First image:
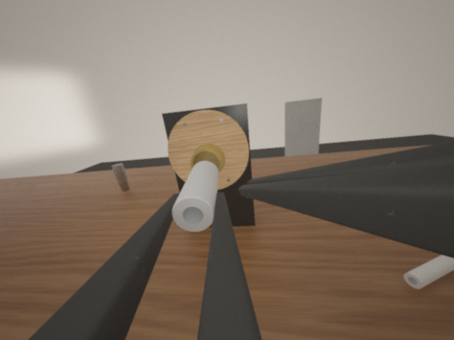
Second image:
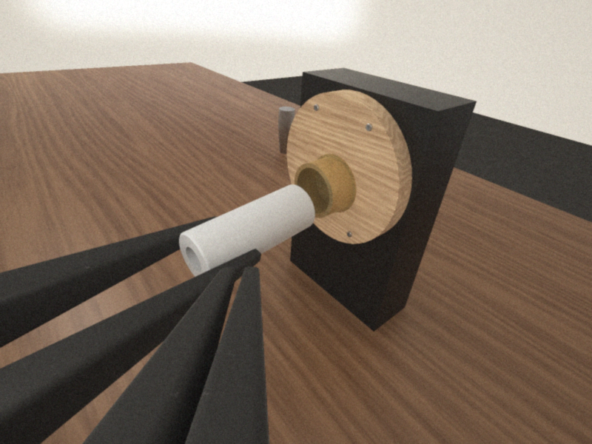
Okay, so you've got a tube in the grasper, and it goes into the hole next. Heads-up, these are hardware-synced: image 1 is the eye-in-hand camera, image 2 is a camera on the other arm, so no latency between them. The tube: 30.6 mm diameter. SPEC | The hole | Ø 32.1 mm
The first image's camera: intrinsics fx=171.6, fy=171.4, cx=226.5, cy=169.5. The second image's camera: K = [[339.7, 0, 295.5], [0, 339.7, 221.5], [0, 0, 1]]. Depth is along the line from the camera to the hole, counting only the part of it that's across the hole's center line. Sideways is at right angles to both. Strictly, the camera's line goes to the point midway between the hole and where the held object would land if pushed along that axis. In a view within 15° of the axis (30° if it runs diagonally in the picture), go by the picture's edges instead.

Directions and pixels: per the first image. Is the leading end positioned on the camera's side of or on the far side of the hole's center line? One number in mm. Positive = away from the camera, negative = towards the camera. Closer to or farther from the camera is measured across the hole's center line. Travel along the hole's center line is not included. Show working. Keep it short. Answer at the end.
The first image: leading end at (205,173), hole at (206,164)
The second image: leading end at (298,206), hole at (312,191)
Let g be the gap along the axis, d the offset away from the first image's camera, and s the offset to the right in the first image
s ≈ 4.9 mm
In the first image it looks 9.7 mm out along the axis: 0.36 g + 0.93 d - 0.03 s = 9.7
In the second image it looks 12.4 mm out along the axis: 0.78 g + 0.6 d - 0.16 s = 12.4
Solving: g = 12.5 mm, d = 5.8 mm
So: 5.8
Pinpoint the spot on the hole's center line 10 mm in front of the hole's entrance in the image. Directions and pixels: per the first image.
(204,166)
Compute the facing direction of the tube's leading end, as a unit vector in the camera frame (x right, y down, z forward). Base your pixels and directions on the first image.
[0.00, -0.36, 0.93]
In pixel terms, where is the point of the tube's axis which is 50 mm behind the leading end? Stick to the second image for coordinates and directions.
(236,237)
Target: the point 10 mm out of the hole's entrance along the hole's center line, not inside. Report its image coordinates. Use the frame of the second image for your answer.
(301,195)
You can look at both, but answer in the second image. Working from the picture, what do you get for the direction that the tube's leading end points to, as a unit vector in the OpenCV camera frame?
[0.71, -0.39, 0.58]
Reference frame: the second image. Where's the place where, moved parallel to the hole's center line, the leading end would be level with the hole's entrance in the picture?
(311,201)
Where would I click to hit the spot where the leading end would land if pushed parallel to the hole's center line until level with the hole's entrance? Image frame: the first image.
(207,169)
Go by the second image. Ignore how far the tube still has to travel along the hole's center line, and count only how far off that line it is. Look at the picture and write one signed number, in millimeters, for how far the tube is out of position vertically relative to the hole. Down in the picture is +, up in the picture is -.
+6.2 mm
